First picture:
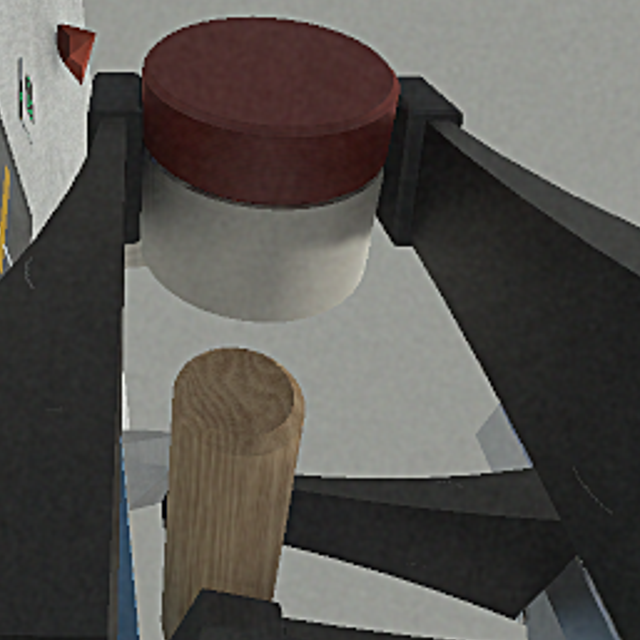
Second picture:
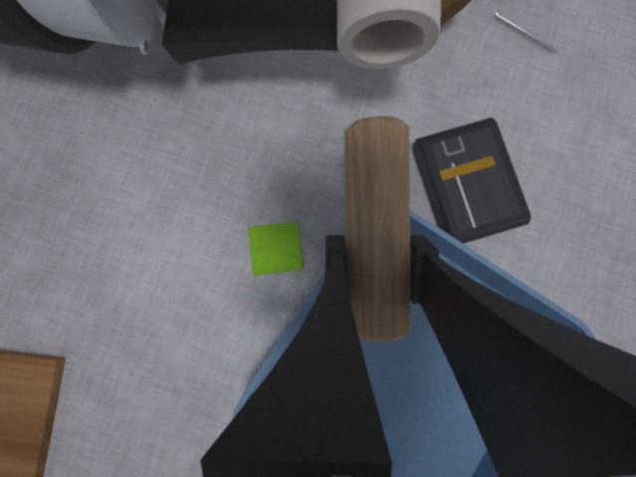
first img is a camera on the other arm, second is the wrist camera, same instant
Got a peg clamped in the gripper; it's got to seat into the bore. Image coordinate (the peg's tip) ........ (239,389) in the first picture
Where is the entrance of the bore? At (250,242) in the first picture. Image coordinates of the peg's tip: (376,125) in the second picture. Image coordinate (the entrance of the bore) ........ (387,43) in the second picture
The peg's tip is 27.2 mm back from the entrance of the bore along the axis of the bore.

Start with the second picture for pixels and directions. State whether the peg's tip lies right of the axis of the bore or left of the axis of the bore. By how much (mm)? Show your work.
Tip at (376,125), bore at (387,43)
Gap along the axis ≈ 27.2 mm
Pushed straight in, it lands at (376,44)
Its miss has a component of 11.1 px left
Scale that way ≈ 3.07 px/mm
Offset = 11.1 / 3.07 = 3.6 mm
Final answer: 3.6 mm left
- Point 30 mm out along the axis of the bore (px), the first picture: (235,383)
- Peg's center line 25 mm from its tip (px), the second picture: (376,200)
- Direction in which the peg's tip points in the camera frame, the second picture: [-0.01, -1.00, -0.02]
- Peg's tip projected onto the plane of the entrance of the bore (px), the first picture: (253,259)
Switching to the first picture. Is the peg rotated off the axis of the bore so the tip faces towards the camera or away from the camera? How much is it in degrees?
0°
